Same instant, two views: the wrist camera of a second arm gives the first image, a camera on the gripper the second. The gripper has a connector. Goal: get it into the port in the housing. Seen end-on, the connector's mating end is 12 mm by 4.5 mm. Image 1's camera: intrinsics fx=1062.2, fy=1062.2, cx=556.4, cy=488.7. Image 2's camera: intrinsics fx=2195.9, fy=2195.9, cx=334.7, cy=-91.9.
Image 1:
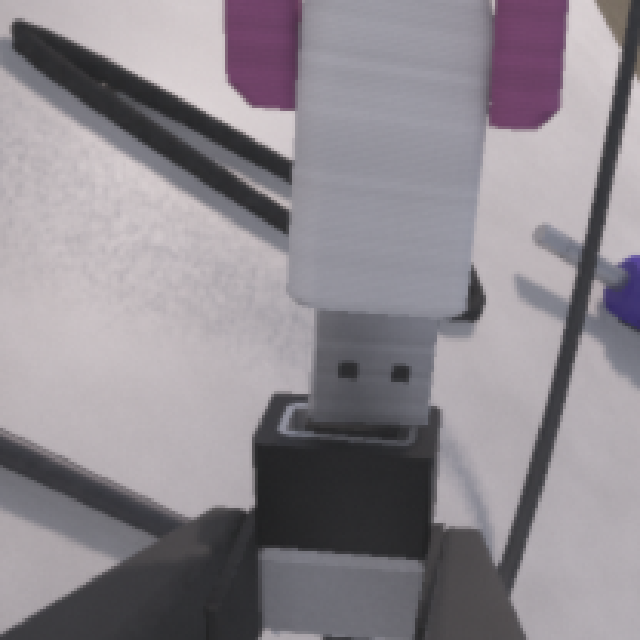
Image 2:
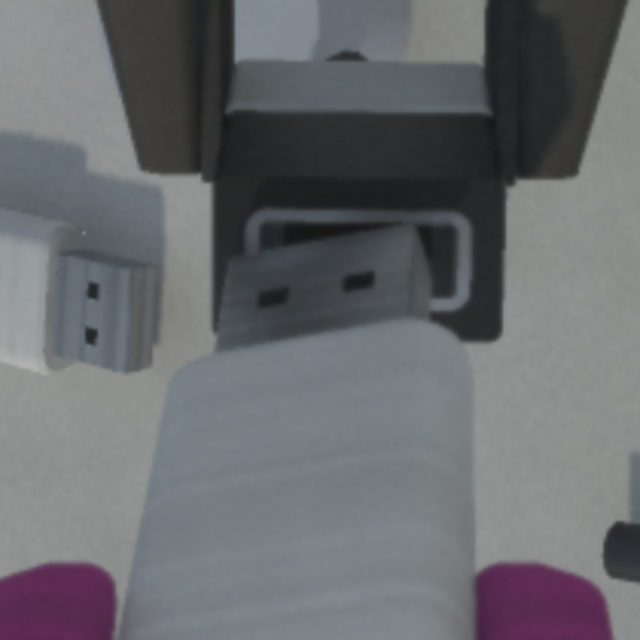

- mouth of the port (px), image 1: [350, 424]
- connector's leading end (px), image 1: [367, 417]
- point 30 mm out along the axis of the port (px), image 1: [352, 136]
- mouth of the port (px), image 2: [358, 259]
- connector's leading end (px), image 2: [330, 267]
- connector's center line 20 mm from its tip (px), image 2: [310, 473]
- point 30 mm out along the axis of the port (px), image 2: [358, 491]
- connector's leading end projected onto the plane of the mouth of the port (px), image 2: [330, 262]
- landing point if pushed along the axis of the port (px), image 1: [367, 425]

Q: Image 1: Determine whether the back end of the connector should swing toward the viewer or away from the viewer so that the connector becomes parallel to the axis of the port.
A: toward

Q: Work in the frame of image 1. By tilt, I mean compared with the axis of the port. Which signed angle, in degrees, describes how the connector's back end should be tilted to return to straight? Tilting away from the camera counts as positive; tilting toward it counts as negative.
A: -11°

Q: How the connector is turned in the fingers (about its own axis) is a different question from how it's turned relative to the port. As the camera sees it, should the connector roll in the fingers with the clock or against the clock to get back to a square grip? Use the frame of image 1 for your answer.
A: with the clock

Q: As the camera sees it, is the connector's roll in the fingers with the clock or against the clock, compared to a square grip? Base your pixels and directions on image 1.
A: against the clock

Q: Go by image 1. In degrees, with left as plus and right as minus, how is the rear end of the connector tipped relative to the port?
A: -4°

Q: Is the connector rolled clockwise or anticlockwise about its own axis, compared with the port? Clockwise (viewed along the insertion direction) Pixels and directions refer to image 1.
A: anticlockwise

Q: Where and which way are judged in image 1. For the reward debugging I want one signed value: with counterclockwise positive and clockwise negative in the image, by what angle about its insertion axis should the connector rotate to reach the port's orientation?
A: -15°

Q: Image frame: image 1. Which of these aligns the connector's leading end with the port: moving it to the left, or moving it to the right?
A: left

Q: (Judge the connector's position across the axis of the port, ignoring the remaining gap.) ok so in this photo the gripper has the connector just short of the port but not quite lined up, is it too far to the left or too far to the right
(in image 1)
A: too far to the right

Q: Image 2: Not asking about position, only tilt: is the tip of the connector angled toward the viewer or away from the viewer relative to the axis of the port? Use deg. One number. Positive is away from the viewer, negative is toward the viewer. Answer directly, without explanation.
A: -11

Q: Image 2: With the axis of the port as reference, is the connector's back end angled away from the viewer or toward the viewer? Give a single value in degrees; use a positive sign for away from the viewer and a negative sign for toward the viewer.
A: +11
